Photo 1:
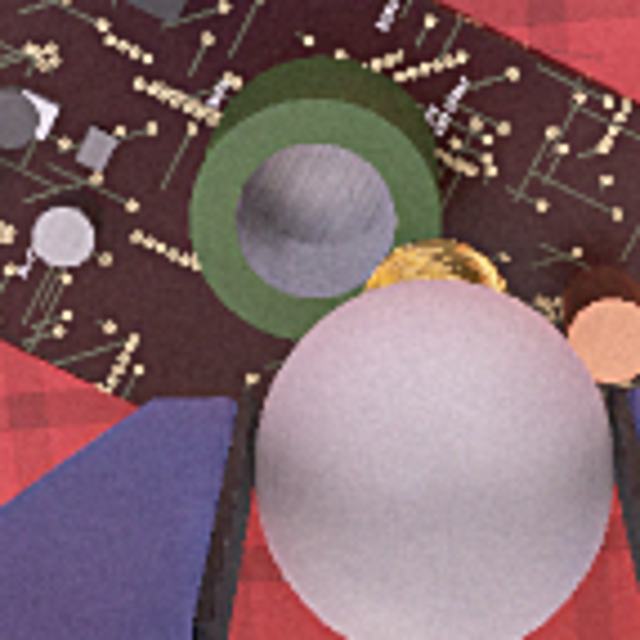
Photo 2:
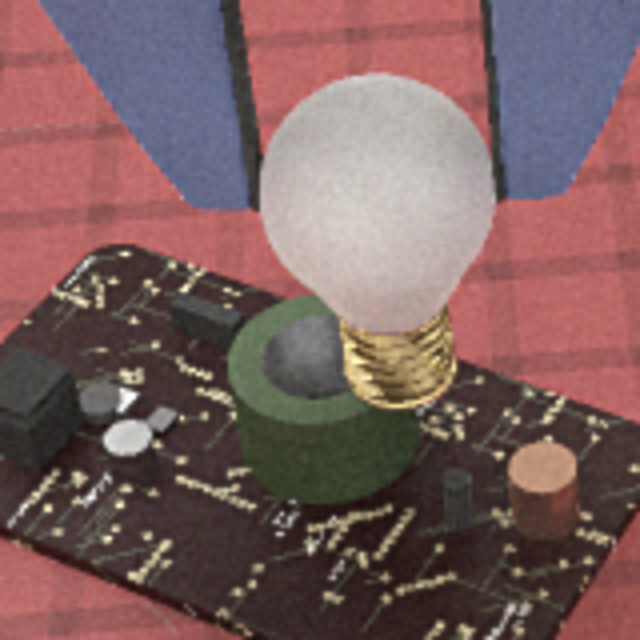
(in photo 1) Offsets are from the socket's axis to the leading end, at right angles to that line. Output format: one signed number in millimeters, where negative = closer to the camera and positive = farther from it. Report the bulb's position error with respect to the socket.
5.3
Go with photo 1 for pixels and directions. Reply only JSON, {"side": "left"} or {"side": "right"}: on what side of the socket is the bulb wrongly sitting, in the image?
{"side": "right"}
